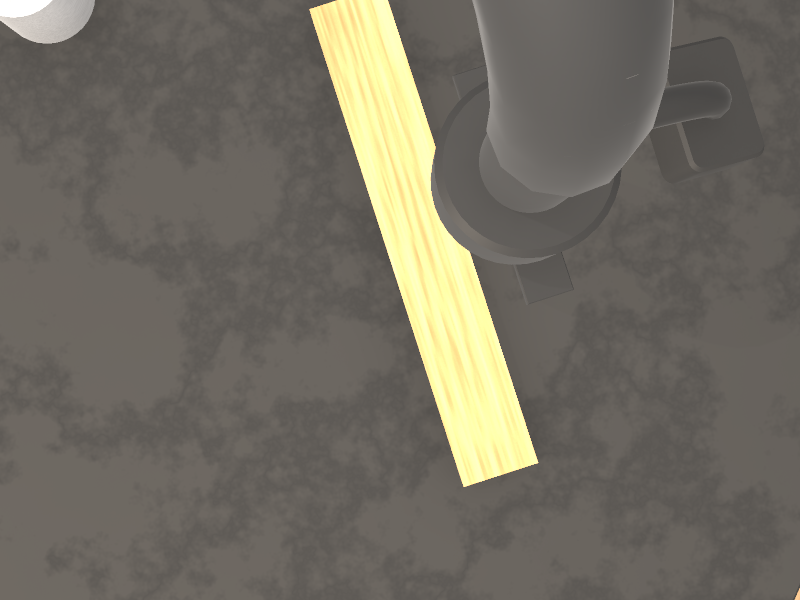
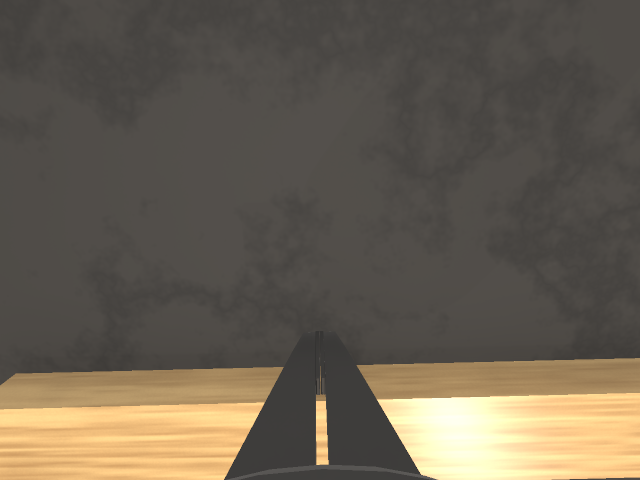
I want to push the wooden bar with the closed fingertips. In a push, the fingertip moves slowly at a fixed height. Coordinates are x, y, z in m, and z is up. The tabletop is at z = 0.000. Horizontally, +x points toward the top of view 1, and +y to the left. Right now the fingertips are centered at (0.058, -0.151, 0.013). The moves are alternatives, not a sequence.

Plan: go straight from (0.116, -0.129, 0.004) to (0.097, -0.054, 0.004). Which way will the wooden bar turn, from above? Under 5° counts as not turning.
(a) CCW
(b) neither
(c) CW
a

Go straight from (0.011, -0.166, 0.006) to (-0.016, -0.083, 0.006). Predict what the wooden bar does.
It slides, and turns clockwise by about 25° (seen from above).

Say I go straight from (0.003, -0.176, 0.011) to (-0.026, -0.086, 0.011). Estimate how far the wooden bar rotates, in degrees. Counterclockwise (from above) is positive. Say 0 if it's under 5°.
-26
